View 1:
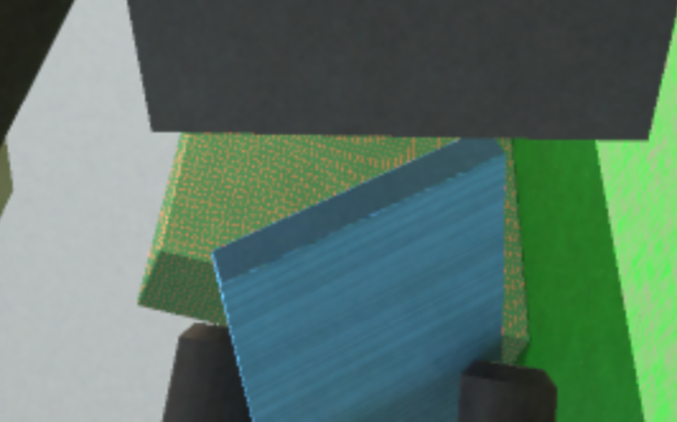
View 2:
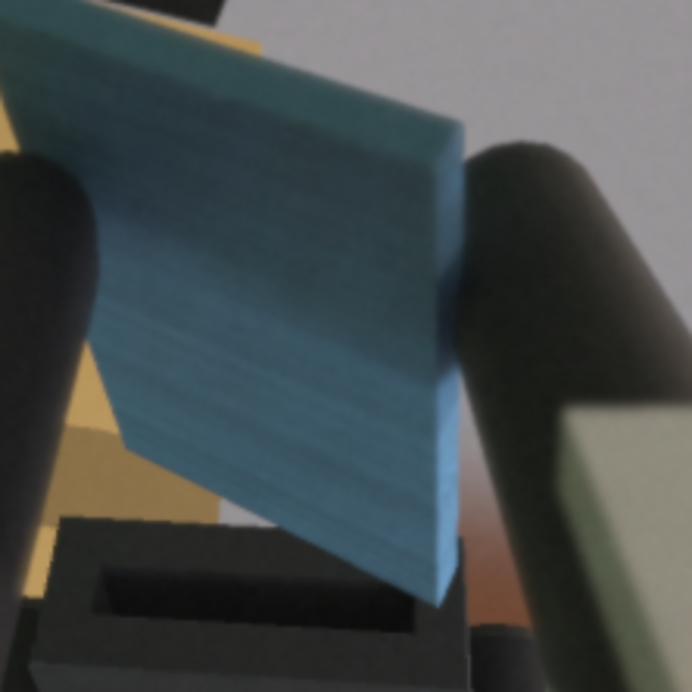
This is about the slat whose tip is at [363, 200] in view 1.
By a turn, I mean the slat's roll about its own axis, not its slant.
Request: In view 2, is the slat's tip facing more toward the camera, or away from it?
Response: away

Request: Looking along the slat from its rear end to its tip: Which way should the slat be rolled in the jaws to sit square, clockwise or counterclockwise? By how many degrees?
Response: counterclockwise, 30 degrees

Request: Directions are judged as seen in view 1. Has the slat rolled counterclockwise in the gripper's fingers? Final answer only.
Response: yes

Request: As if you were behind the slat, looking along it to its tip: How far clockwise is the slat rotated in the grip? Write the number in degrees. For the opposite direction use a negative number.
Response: 30

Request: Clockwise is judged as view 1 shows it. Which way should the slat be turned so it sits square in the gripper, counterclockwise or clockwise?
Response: clockwise
